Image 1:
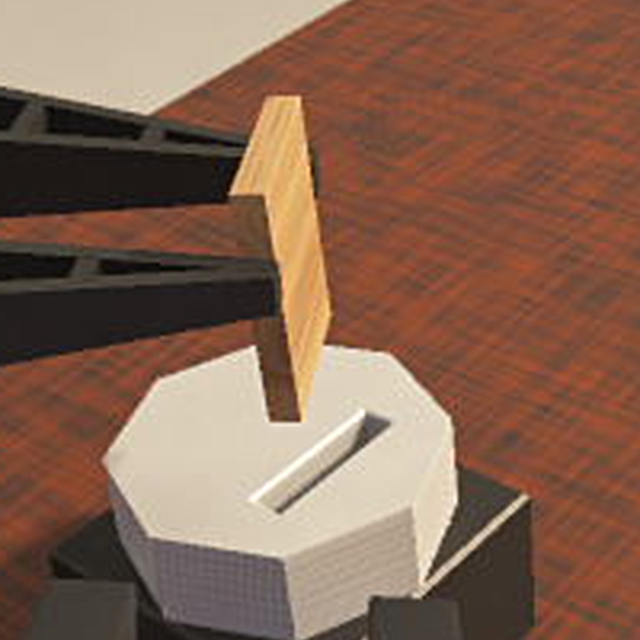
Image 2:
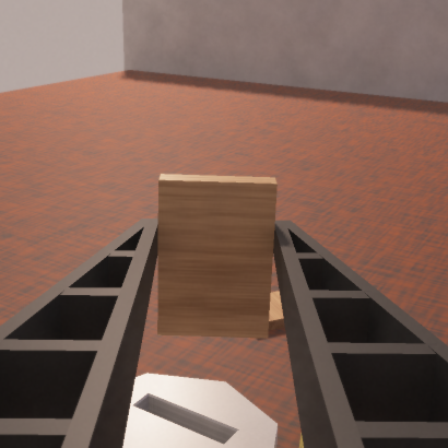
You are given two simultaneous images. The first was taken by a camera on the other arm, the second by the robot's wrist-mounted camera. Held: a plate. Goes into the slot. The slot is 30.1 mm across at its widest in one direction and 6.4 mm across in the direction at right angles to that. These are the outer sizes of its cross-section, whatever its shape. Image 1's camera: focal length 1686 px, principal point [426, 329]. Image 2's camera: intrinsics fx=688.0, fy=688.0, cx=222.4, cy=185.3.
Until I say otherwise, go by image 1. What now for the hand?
Twist the plate 32 degrees clockwise, as seen from its back end. Shift the plate 2 mm to the right and 7 mm away from the viewer. Then guide it straight in.
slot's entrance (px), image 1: [323, 459]
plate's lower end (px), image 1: [301, 366]
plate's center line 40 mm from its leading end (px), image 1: [268, 159]
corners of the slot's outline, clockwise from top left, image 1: [252, 498], [365, 410], [391, 422], [279, 512]
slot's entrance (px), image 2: [184, 417]
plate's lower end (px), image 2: [212, 332]
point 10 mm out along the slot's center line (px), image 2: [184, 386]
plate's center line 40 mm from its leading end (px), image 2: [217, 189]
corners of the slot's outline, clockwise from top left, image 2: [134, 405], [148, 394], [236, 430], [224, 442]
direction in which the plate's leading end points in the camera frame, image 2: [-0.03, 0.95, 0.31]
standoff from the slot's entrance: 27 mm
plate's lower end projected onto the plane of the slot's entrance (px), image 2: [211, 417]
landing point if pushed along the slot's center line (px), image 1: [317, 488]

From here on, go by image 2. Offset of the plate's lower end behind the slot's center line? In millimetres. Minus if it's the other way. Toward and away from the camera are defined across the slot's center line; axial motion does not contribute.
0

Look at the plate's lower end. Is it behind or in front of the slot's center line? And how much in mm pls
0 mm
